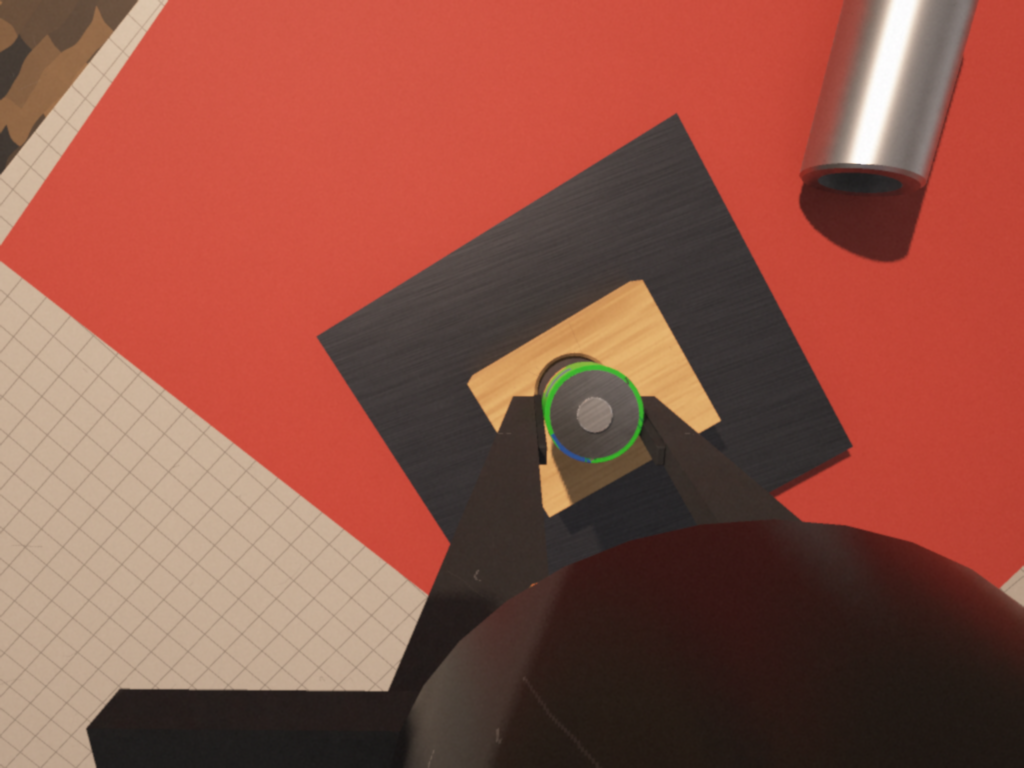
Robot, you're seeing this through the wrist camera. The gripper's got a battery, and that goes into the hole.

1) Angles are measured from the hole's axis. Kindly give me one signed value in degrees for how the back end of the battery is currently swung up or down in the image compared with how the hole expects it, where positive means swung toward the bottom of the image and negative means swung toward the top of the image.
-4°
